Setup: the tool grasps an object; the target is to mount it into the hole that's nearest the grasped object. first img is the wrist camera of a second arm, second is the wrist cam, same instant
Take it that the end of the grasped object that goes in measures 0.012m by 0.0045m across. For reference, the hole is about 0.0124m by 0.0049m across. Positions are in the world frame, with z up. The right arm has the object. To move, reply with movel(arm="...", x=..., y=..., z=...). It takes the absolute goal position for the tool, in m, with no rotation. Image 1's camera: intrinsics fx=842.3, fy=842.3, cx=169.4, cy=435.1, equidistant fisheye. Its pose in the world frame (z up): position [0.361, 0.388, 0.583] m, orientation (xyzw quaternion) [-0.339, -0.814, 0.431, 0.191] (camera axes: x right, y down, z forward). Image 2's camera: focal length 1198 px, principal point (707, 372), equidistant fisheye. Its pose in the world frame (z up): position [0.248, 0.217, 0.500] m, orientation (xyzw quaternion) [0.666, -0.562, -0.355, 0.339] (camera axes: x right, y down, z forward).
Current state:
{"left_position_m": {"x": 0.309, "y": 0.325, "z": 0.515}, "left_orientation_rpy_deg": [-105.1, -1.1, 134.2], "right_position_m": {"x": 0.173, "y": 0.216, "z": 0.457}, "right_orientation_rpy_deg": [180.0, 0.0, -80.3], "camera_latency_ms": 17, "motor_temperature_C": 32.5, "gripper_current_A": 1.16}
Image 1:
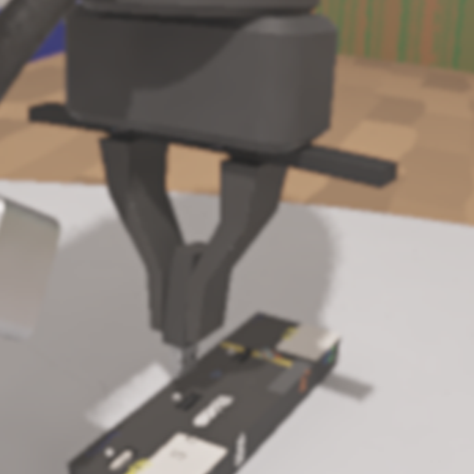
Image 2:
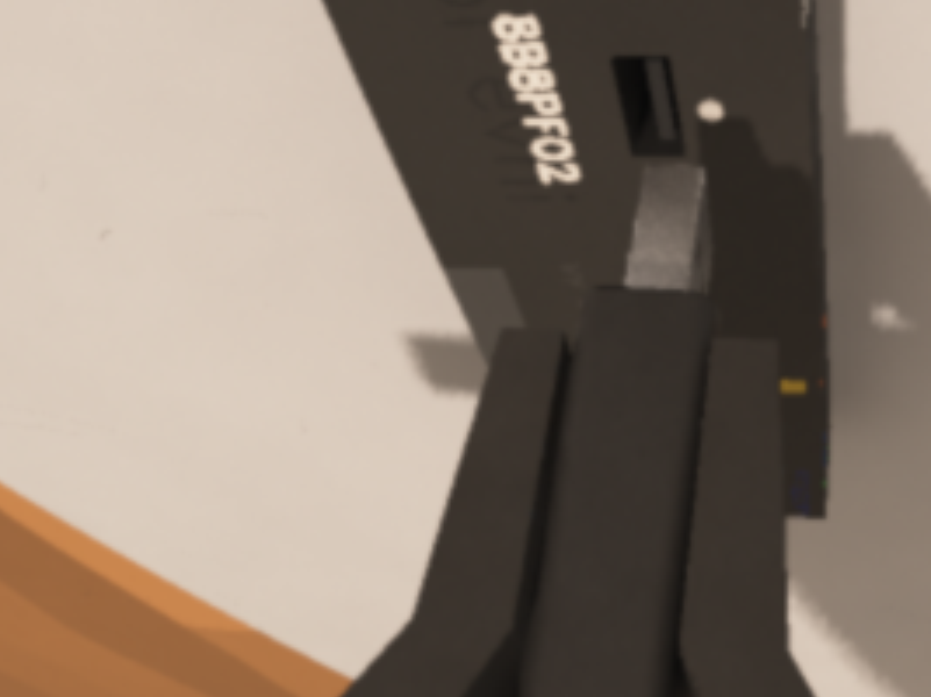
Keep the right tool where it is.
movel(arm="right", x=0.173, y=0.216, z=0.457)
